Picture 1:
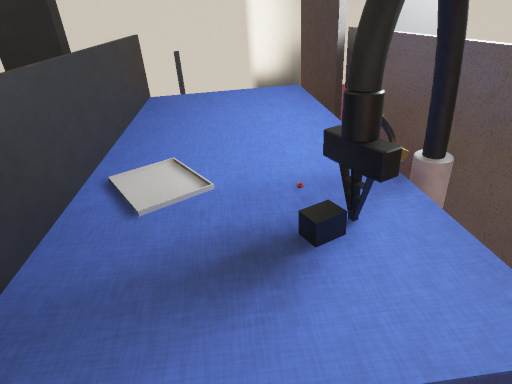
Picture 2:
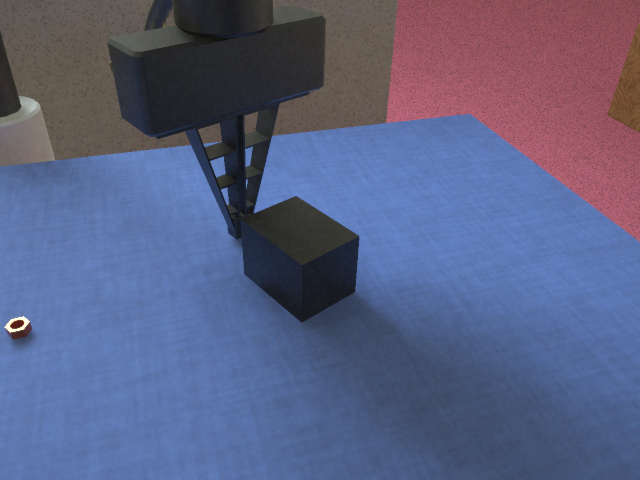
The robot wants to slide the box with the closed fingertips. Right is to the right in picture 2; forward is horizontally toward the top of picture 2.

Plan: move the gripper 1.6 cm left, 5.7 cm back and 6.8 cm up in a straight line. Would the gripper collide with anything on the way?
No
